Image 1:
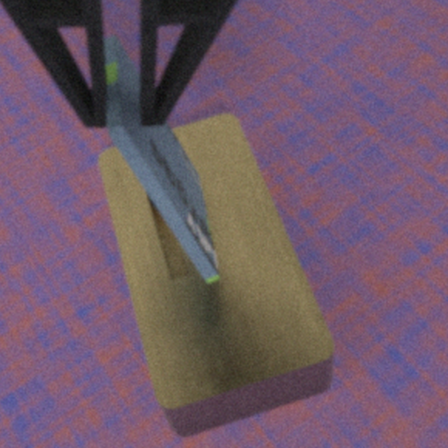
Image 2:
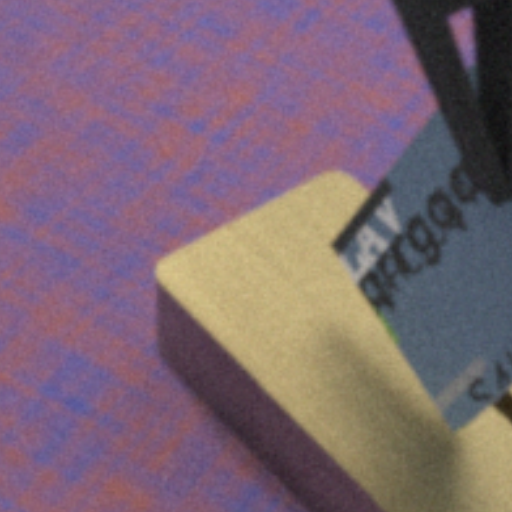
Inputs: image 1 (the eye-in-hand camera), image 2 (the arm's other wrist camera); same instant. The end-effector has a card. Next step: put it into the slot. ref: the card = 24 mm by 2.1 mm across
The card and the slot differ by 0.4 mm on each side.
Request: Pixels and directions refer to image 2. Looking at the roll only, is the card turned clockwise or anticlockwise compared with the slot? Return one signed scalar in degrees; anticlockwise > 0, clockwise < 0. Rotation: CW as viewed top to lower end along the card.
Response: -5
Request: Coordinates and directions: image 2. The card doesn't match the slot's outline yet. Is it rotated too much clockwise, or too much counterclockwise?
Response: It's rotated too much clockwise.
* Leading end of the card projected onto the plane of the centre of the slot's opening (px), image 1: (206, 239)
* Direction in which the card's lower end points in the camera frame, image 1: [0.42, 0.71, 0.56]
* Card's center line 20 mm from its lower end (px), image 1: (149, 139)
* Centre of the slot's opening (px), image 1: (161, 216)
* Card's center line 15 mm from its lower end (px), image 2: (470, 257)
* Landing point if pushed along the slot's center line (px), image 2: (391, 360)
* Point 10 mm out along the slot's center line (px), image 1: (151, 183)
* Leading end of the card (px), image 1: (203, 225)
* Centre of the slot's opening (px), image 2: (475, 374)
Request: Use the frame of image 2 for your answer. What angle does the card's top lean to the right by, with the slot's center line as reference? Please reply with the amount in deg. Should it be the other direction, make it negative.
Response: 20
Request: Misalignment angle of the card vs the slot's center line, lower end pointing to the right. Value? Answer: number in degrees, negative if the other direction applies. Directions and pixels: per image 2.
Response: -20
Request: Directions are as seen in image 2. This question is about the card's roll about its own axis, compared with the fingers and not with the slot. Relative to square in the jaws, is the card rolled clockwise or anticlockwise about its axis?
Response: Anticlockwise
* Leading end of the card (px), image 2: (397, 335)
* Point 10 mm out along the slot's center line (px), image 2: (494, 318)
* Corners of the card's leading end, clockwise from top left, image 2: (329, 245), (343, 241), (466, 427), (452, 434)
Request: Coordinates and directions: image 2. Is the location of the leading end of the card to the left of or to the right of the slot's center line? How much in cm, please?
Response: Left, 0.9 cm
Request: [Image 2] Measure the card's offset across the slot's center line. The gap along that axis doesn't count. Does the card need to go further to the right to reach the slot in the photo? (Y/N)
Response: Y
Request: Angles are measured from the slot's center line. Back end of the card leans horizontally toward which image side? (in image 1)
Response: Left
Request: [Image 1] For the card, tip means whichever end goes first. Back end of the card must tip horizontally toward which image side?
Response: Right
